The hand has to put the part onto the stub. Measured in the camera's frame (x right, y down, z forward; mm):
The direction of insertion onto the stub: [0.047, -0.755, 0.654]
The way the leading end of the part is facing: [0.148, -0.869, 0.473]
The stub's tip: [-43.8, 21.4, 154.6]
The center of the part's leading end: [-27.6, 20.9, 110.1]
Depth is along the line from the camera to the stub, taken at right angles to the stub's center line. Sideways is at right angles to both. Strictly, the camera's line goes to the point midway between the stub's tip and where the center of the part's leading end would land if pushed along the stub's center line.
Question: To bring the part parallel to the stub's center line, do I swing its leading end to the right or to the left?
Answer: Left
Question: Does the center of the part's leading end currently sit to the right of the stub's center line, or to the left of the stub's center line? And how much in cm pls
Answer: Right, 0.6 cm
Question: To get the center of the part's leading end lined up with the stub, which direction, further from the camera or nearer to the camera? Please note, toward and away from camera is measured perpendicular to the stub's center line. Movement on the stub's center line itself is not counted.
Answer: Further
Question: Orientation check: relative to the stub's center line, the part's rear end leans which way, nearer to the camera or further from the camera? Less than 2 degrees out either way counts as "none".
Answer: Further
